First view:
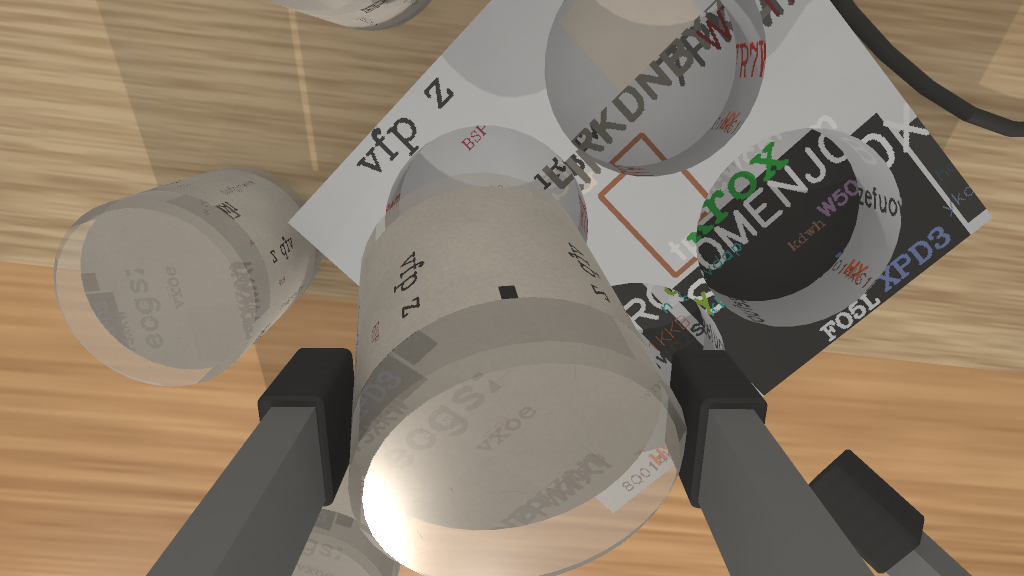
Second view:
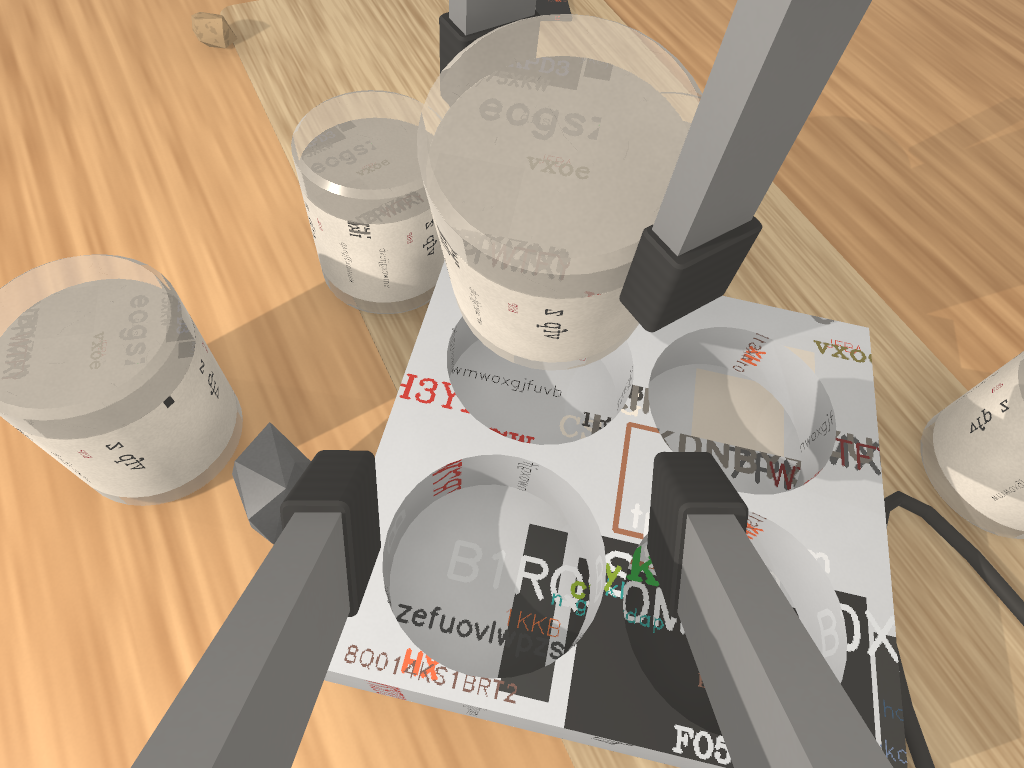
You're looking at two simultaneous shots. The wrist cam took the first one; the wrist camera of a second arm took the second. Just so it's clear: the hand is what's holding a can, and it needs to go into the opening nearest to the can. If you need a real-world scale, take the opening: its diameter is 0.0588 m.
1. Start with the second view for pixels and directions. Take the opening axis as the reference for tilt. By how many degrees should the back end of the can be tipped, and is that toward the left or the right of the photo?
2.5°, toward the right.

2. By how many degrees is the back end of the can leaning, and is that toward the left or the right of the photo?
2.5°, toward the left.

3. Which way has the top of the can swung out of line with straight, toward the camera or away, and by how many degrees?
Toward the camera, 17.1°
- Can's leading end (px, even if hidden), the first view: (474, 274)
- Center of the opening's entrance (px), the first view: (486, 230)
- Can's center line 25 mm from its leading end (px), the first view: (490, 338)
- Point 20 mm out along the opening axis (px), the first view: (483, 247)
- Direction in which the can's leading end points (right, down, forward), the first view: [-0.18, -0.53, 0.83]
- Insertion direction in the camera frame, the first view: [0.00, -0.32, 0.95]
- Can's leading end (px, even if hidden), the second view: (551, 278)
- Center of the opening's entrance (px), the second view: (540, 359)
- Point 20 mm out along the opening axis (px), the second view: (549, 321)
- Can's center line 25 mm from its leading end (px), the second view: (556, 233)
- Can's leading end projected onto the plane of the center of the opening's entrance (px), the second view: (535, 358)
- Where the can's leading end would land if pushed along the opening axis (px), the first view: (482, 234)

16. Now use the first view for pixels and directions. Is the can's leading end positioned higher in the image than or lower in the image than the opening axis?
Lower

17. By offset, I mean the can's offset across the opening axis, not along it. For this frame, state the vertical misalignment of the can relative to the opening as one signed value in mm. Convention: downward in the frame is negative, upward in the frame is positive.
-1.3 mm
